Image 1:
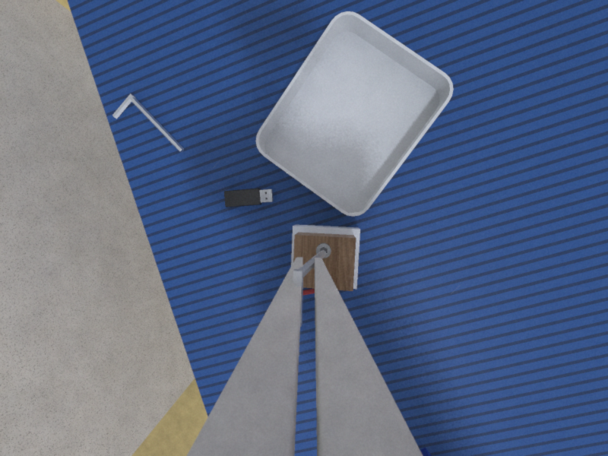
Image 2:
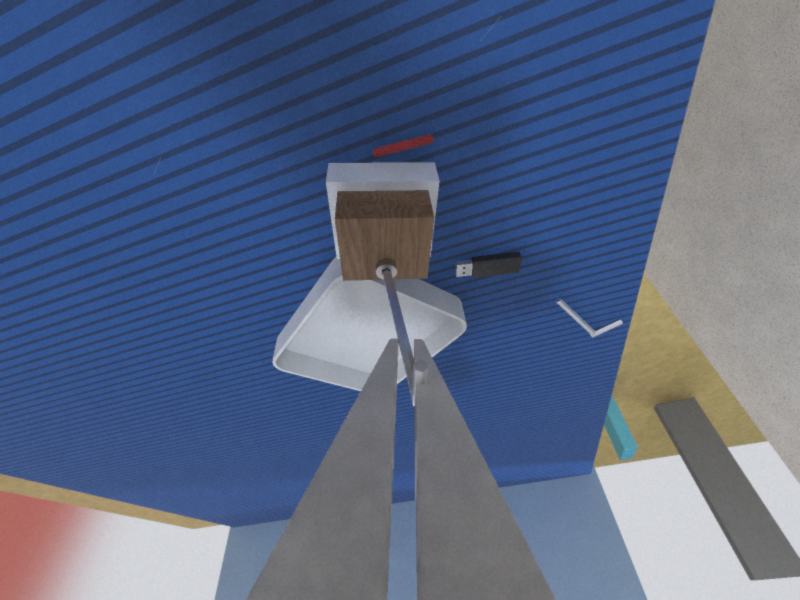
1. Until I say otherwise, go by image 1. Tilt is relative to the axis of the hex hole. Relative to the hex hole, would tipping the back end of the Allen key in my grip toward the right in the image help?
Yes
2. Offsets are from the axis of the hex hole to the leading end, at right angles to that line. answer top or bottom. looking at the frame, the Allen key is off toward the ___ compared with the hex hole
bottom
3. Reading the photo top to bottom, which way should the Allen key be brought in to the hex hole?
Toward the top
